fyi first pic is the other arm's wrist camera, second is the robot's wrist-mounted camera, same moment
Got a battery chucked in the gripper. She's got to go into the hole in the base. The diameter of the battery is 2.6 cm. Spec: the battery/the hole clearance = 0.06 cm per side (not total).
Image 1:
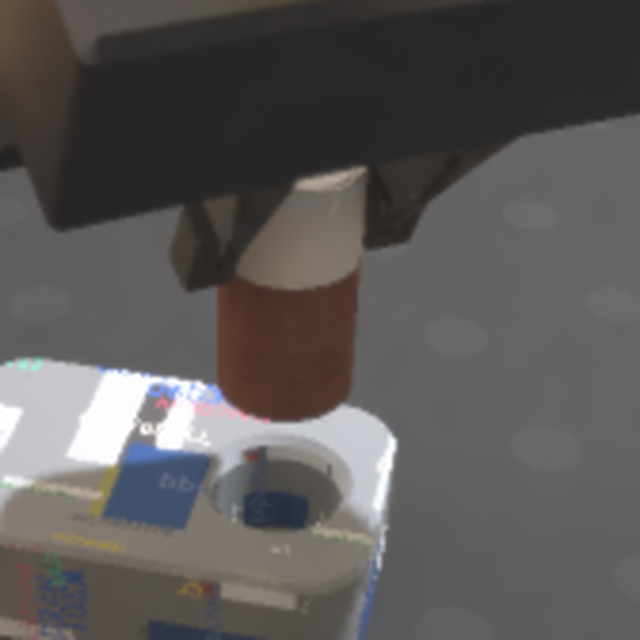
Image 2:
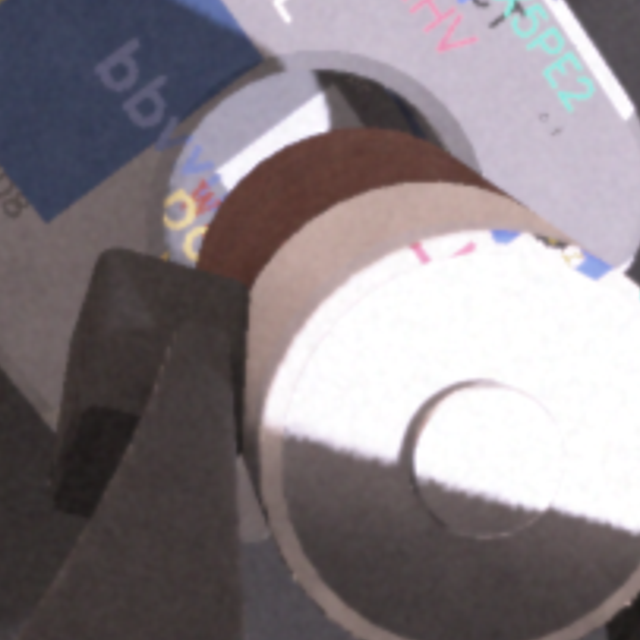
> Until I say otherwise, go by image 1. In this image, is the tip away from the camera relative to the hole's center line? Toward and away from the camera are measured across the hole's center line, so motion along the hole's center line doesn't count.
No
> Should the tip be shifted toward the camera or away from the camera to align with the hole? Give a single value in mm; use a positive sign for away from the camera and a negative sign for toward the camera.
1.2
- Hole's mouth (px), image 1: (277, 480)
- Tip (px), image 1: (284, 382)
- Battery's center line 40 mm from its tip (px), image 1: (292, 203)
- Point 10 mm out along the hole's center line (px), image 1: (278, 442)
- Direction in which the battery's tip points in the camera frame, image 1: [-0.09, 0.77, 0.63]
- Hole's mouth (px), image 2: (319, 225)
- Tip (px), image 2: (358, 293)
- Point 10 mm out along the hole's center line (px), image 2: (335, 244)
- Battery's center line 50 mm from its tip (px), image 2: (485, 457)
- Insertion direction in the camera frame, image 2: [-0.20, -0.28, 0.94]
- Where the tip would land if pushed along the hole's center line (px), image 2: (314, 238)
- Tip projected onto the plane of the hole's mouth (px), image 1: (279, 484)
